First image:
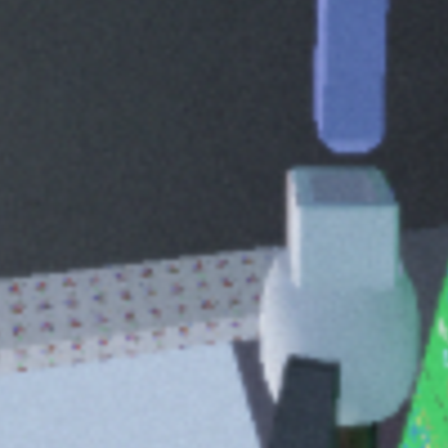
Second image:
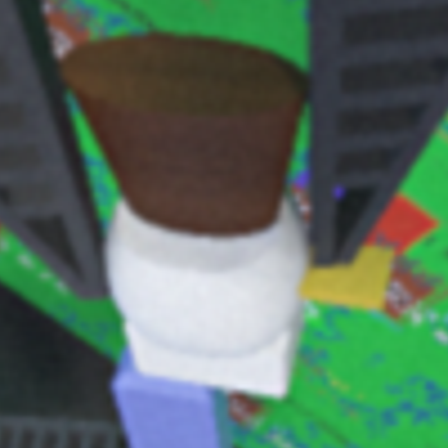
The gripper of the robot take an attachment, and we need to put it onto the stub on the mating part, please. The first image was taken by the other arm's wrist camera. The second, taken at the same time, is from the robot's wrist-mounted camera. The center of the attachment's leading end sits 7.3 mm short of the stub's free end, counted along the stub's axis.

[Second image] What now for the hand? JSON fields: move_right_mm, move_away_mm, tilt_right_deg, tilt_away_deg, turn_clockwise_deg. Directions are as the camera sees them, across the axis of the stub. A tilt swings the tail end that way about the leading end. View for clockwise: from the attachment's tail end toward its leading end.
{"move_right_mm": -7.2, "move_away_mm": 2.6, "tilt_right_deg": 1, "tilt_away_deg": -1, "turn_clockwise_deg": 0}
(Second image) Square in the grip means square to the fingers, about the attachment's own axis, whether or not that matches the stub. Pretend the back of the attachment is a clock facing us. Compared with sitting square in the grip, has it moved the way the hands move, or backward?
It has moved the way the hands move, 16°.
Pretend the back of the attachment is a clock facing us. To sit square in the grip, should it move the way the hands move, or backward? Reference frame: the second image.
It should move backward, 16°.
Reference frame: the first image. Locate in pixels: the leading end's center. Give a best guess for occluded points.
(341, 186)
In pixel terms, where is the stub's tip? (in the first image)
(346, 141)
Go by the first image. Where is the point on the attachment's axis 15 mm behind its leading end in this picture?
(339, 306)
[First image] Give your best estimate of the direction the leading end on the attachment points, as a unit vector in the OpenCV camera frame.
[0.02, -0.99, -0.12]
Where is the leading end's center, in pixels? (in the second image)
(220, 345)
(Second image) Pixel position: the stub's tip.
(166, 366)
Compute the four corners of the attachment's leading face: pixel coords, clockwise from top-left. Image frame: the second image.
(160, 294), (305, 316), (284, 398), (135, 373)
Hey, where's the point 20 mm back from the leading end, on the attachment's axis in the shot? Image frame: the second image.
(206, 246)
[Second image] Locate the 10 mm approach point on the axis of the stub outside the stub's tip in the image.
(158, 325)
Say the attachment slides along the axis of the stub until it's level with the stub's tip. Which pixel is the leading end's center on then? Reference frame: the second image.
(224, 374)
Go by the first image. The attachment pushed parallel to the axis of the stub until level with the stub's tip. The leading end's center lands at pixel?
(343, 127)
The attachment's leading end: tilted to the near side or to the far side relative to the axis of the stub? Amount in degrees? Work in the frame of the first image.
1 deg to the far side
